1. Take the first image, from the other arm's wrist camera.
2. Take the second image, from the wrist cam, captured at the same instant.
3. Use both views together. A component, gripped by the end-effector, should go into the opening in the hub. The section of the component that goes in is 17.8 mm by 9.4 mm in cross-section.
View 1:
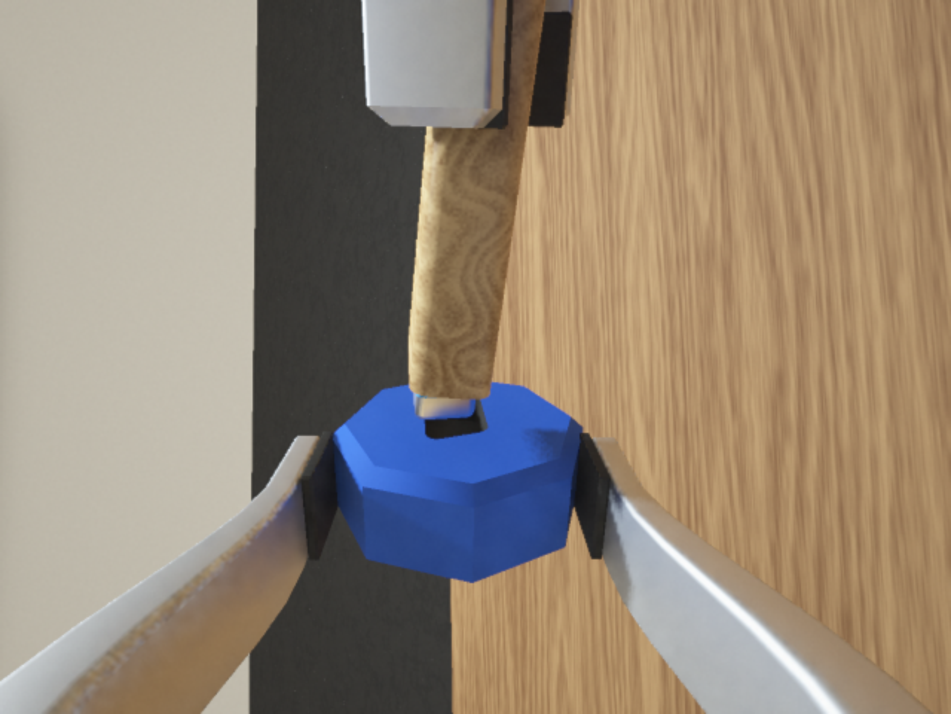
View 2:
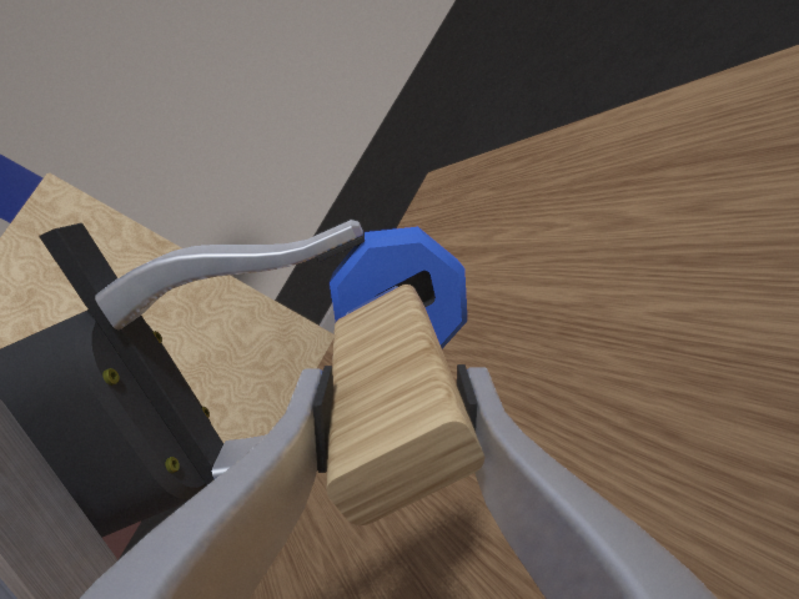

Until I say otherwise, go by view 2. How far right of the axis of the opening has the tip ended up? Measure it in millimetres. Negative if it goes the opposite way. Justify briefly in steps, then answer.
Tip at (378, 310), opening at (407, 297)
Gap along the axis ≈ 7.2 mm
Pushed straight in, it lands at (378, 303)
Its miss has a component of 29.6 px left
Scale that way ≈ 3.19 px/mm
Offset = 29.6 / 3.19 = 9.3 mm
So: -9.3

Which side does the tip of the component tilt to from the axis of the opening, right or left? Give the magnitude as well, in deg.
2 deg left

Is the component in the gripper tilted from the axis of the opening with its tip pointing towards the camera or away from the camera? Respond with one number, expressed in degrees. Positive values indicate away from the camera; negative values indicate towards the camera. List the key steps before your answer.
Tip at (378, 310)
50 mm back along its center line: (395, 410)
If it were straight, that would be at (382, 391)
The difference has a component of 20.8 px away from the camera
At about 4.48 px/mm, that's 20.8 / 4.48 = 4.6 mm
Its tail end leans asin(4.6 / 50) = 5° that way, so its tip points towards the camera
So: -5

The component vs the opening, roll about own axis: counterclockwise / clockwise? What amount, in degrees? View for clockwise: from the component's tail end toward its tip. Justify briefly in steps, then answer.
Across its tip, its midline runs from (354, 323) to (403, 297)
Matched to the opening, that would run from (354, 323) to (403, 297)
So it's rolled about 0°
So: 0 deg

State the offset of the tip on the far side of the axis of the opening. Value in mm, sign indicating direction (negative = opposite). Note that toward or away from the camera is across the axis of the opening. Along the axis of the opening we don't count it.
0.4
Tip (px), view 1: (441, 397)
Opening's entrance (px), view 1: (454, 412)
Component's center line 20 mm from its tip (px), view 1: (454, 279)
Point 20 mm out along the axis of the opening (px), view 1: (455, 308)
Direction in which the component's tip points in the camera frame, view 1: [-0.12, 0.94, 0.33]
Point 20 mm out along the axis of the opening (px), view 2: (412, 319)
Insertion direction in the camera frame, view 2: [-0.06, -0.30, 0.95]
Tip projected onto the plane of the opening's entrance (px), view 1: (441, 436)
